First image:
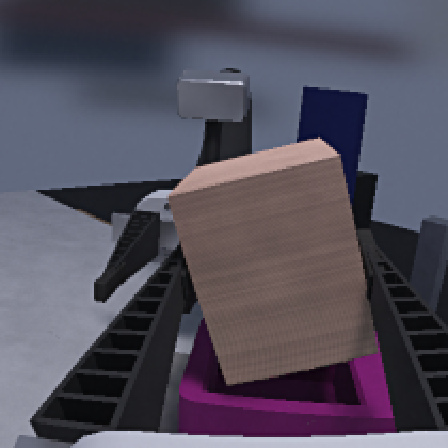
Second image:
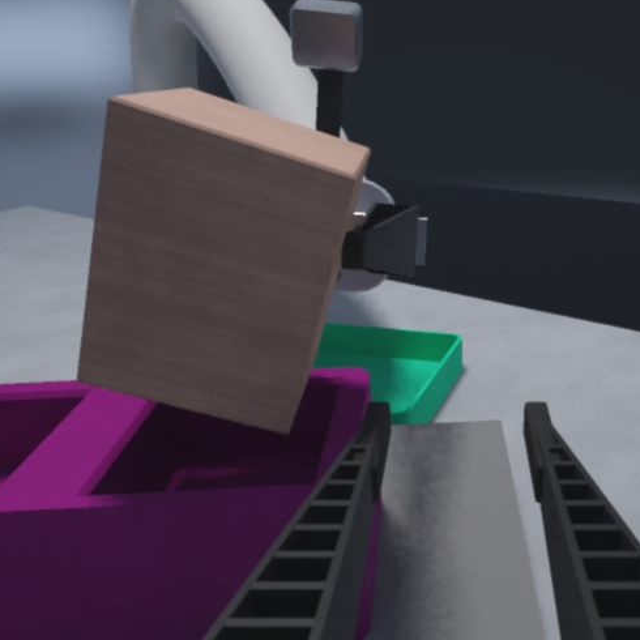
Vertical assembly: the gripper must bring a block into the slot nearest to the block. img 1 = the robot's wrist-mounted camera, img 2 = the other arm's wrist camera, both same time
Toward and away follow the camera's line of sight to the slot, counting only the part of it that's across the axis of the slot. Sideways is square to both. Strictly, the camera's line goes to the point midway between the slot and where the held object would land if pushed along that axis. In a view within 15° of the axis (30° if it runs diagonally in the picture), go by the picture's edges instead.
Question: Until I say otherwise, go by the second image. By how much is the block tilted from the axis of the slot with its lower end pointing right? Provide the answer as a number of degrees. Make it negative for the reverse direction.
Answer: -19.6

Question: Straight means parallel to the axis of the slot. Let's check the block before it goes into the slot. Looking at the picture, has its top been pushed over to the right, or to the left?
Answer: Right

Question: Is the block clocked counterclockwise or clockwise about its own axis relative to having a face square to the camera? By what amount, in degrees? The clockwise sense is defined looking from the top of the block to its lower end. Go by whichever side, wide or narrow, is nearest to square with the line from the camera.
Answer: 10.2° clockwise

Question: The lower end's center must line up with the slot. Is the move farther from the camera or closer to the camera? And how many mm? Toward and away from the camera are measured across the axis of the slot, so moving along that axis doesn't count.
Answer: 10 mm closer

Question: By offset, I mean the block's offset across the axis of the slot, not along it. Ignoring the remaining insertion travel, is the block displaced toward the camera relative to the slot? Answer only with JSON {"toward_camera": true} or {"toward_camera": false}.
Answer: {"toward_camera": false}
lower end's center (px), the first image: (298, 335)
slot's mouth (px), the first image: (283, 359)
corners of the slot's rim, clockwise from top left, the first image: (222, 322), (342, 334), (361, 403), (206, 389)
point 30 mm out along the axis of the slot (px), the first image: (292, 300)
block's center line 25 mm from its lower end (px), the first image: (285, 284)
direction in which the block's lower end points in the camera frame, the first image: [0.23, 0.94, 0.24]
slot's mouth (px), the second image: (229, 427)
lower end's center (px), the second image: (213, 368)
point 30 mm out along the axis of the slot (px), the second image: (211, 343)
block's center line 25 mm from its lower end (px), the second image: (227, 298)
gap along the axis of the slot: 18 mm
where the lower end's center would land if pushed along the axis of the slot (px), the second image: (223, 415)
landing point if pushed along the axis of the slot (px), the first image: (293, 369)

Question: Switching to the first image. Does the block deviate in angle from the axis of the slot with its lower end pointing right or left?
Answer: right

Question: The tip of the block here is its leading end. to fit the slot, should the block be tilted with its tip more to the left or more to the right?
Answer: left

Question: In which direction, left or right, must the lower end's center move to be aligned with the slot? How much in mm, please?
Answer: 5 mm left

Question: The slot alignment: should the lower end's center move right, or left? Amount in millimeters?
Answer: 5 mm left
